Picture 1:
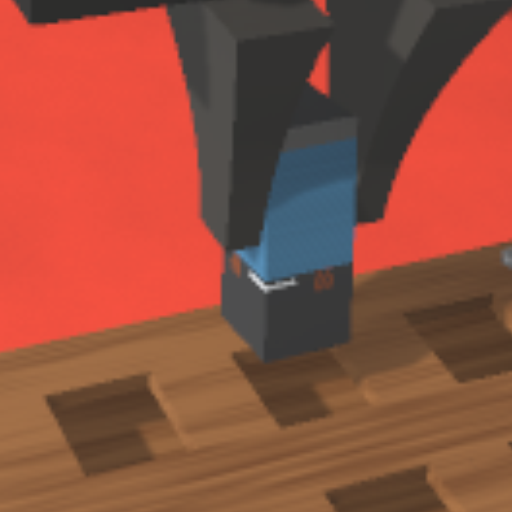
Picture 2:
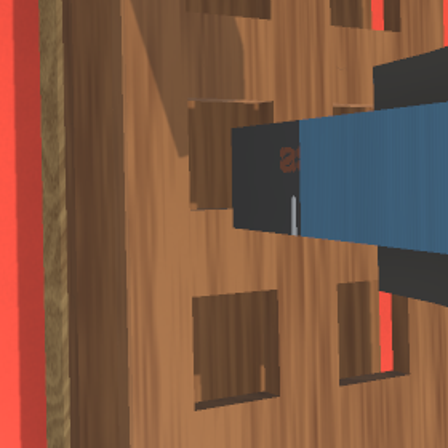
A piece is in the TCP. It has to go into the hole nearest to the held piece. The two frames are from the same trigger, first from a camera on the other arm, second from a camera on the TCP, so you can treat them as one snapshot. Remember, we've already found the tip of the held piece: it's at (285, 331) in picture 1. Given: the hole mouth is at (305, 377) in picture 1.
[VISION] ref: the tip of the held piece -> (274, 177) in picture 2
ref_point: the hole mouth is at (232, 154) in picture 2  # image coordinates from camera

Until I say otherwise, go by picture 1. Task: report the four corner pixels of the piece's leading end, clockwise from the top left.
(225, 320), (303, 301), (346, 343), (265, 363)
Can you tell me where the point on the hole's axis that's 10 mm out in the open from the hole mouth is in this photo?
(312, 327)
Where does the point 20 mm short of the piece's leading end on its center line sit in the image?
(287, 214)
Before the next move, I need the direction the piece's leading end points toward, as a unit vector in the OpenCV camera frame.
[0.02, 0.93, 0.36]
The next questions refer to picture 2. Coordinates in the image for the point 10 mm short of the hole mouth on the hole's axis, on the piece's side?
(285, 150)
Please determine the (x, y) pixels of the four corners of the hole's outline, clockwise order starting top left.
(187, 97), (273, 101), (275, 207), (190, 210)
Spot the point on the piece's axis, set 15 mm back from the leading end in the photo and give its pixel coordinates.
(356, 177)
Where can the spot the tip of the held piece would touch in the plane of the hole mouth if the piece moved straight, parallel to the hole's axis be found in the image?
(226, 178)
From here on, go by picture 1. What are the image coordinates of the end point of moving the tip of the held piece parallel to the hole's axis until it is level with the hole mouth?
(278, 377)
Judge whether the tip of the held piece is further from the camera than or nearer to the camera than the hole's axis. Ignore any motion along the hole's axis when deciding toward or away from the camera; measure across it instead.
nearer
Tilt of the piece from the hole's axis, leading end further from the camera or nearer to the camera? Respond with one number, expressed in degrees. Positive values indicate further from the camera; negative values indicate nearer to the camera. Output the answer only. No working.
-8
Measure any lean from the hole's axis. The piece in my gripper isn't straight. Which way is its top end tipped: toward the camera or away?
Away from the camera.
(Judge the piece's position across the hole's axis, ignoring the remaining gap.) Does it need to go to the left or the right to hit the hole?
right
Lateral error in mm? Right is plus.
-4.1 mm
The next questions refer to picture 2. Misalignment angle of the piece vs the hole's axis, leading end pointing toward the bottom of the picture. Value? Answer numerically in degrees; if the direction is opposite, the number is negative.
-1
